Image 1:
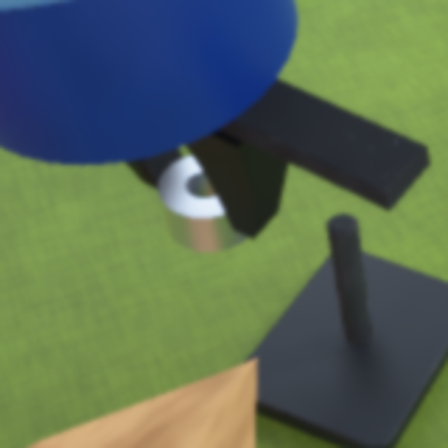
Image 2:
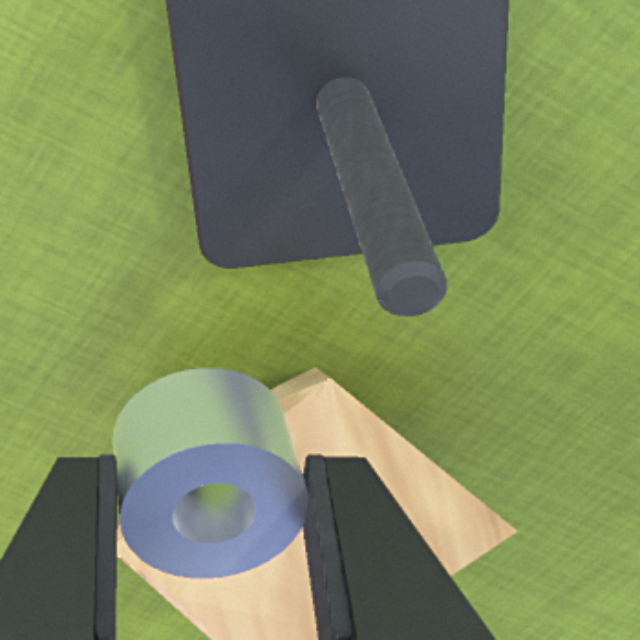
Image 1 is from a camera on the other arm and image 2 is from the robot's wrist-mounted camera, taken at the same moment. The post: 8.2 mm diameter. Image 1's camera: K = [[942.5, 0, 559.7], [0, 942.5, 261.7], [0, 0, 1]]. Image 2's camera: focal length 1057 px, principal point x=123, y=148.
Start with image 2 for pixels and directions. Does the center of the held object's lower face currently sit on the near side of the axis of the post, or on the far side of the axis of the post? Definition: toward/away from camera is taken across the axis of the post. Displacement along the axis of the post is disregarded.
far side

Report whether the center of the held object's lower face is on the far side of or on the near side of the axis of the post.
far side

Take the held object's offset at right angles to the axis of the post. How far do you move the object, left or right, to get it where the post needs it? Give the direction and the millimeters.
28 mm right

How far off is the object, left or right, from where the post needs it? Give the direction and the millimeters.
28 mm left

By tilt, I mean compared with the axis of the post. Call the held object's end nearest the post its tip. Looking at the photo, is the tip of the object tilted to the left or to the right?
To the left.

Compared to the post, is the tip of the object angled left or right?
Left.
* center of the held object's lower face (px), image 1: x=212, y=220
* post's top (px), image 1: x=341, y=221
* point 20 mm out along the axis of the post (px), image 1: x=333, y=162
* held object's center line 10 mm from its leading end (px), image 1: x=207, y=191
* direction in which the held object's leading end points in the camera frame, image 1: [-0.16, 0.66, 0.74]
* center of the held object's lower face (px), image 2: x=199, y=434
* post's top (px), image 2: x=413, y=296
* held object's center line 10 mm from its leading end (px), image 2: x=211, y=497
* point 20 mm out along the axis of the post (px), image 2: x=461, y=425
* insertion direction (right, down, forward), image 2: [0.00, -0.52, 0.86]
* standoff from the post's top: 3 mm
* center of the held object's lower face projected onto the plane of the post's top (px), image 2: x=197, y=417
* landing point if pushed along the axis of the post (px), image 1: x=214, y=228

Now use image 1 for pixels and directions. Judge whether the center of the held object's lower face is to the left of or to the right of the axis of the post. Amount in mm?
left, 30 mm

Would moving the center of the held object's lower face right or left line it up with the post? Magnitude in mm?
right, 30 mm
